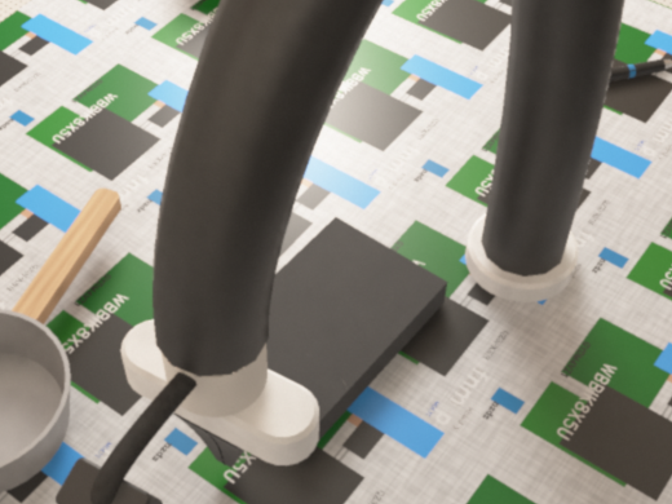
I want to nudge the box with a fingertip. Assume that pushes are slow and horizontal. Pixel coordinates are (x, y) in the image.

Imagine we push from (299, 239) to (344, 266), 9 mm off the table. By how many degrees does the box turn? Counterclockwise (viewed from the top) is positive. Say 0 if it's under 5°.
-18
